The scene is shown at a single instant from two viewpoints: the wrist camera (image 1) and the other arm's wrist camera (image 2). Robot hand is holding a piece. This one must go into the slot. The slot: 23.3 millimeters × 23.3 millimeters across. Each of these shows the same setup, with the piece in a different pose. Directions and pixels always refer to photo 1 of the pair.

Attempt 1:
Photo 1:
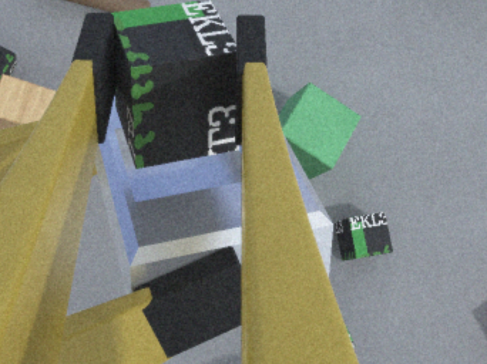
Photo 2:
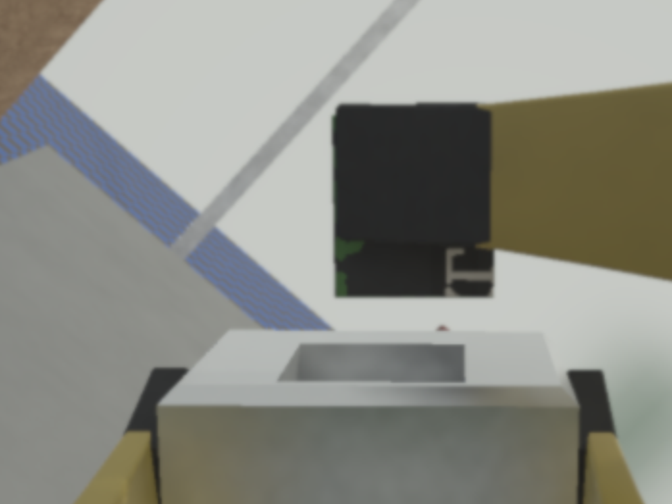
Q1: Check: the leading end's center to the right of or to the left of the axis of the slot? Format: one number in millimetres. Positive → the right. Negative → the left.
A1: -1.0
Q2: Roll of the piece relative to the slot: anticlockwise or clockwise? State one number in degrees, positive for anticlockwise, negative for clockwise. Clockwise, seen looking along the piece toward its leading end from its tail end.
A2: 0.8
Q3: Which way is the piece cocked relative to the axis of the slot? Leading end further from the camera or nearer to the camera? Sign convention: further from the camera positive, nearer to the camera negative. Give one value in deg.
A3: 0.0
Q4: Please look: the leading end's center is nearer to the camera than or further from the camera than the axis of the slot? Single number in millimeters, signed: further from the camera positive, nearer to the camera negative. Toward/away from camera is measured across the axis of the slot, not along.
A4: -5.6
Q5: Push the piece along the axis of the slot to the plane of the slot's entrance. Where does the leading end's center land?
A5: (176, 171)
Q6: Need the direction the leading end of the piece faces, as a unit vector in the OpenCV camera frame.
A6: [-0.02, 0.88, 0.48]

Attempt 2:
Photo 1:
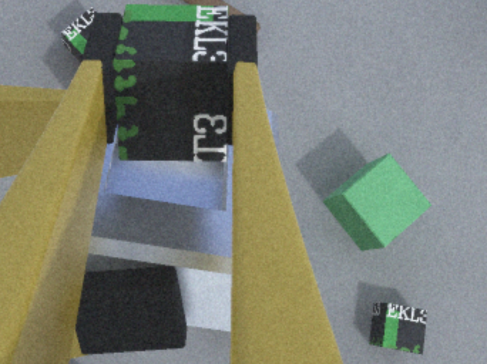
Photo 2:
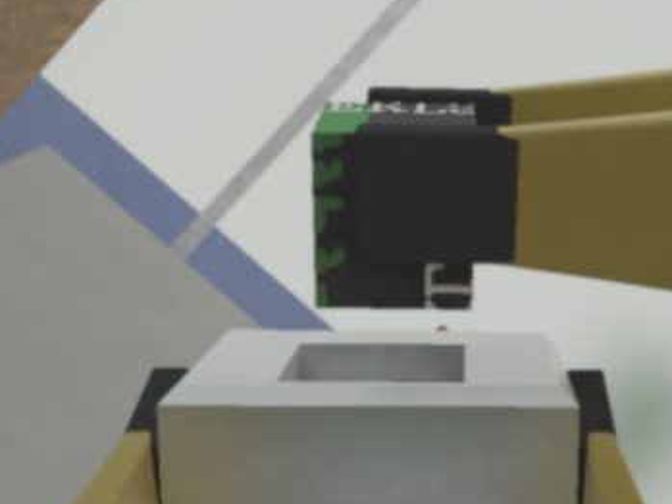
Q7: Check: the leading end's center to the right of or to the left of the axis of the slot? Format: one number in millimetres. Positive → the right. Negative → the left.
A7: -0.2
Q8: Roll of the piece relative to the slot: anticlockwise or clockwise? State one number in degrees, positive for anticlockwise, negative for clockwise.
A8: 0.8
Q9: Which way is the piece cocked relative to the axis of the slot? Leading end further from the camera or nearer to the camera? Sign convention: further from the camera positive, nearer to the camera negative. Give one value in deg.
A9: 1.3
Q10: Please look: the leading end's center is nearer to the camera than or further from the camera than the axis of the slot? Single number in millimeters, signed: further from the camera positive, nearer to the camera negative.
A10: -2.7
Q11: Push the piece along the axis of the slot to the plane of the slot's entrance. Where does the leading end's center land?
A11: (167, 170)
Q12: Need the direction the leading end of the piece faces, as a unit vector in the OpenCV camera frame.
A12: [-0.02, 0.88, 0.48]

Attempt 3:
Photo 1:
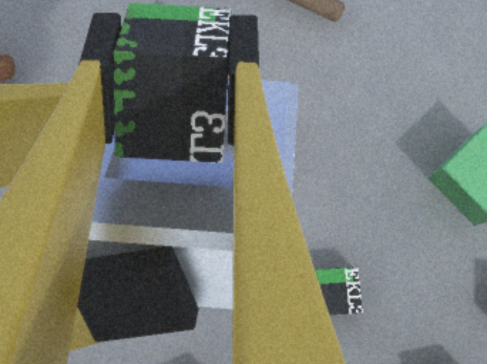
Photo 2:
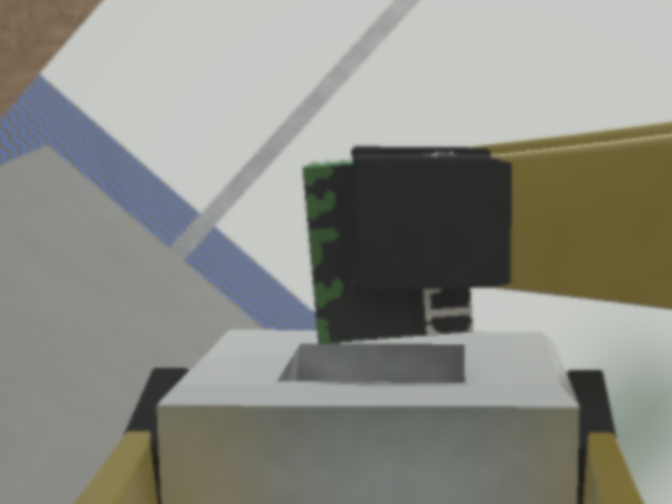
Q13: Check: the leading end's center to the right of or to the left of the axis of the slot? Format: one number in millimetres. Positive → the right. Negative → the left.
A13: -0.4
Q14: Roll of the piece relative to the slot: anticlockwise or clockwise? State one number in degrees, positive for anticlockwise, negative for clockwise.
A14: 3.6
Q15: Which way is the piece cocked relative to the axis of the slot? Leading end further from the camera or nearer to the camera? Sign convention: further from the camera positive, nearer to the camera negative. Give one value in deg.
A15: -3.9
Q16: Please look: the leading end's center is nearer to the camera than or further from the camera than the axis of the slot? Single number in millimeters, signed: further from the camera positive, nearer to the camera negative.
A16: -2.4
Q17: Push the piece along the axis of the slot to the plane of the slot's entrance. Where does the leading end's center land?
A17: (174, 150)
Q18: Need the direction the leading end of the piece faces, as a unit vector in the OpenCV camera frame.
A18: [-0.05, 0.91, 0.41]
